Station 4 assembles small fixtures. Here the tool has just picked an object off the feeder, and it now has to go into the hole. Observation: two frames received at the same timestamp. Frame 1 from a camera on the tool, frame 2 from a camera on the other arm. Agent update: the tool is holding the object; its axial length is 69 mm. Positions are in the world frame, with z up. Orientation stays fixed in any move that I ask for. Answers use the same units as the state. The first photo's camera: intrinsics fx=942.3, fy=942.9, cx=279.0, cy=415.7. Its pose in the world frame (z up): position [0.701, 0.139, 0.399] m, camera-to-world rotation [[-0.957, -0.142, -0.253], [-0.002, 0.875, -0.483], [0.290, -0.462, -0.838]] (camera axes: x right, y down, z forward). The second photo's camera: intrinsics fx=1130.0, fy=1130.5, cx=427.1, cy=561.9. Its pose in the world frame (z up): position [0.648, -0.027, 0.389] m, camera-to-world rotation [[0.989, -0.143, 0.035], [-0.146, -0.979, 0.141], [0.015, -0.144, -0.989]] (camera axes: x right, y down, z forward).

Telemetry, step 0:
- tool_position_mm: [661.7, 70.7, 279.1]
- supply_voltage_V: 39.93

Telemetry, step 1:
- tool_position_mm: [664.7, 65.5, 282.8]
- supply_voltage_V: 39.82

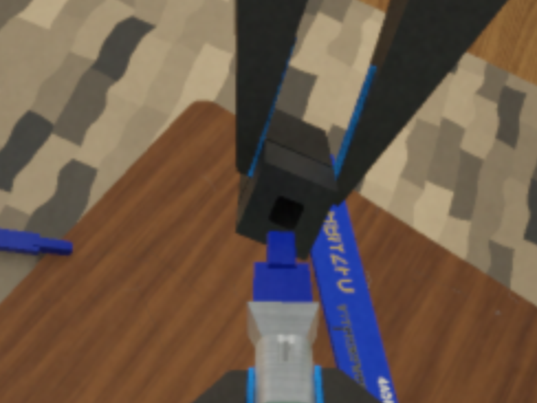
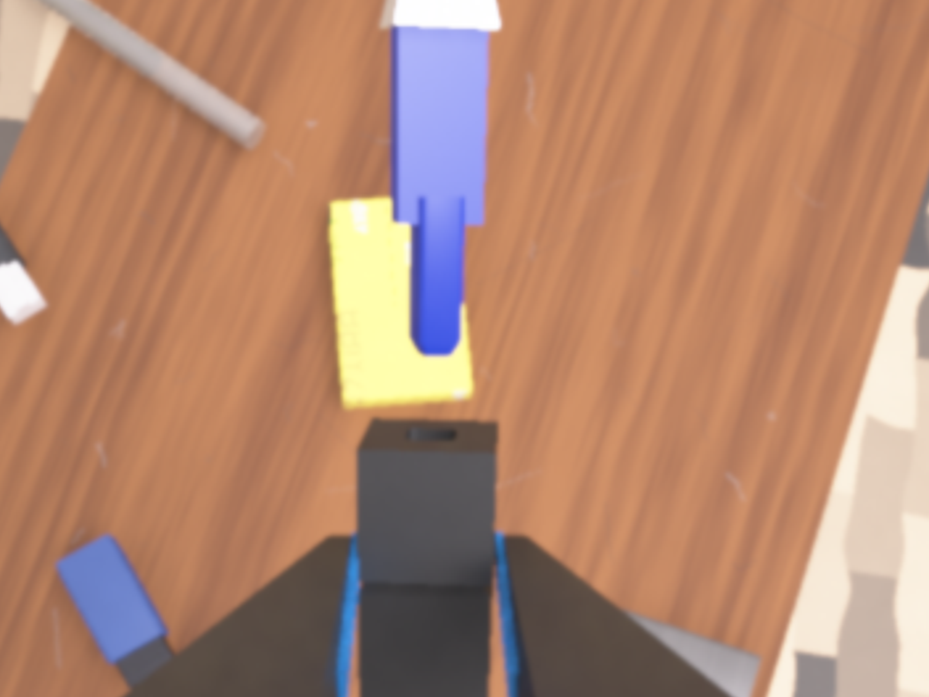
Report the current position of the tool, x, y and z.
[664.7, 65.5, 282.8]
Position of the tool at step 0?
[661.7, 70.7, 279.1]
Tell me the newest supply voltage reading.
39.82 V
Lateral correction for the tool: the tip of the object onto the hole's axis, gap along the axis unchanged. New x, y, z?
[664.2, 64.1, 285.4]
